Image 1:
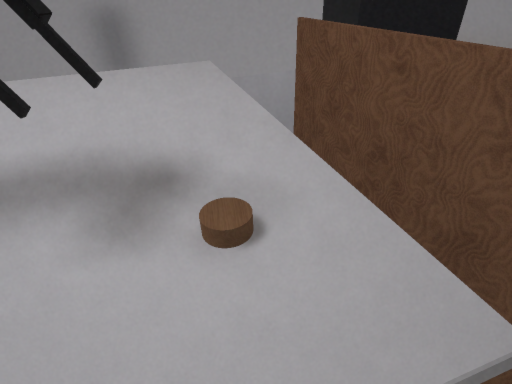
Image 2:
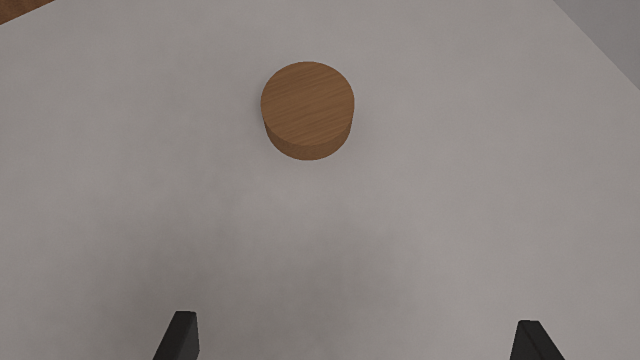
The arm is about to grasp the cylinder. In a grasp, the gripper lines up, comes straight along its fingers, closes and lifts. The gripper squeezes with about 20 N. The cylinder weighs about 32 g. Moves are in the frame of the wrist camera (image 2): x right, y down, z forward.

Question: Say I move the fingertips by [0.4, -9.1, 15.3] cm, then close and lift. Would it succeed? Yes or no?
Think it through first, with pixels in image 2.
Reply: Open fingertips: [276, 87] and [407, 90]
Their height above the table: 2.4 cm
Way in: a finger hits the cylinder at [268, 97].
Answer: No
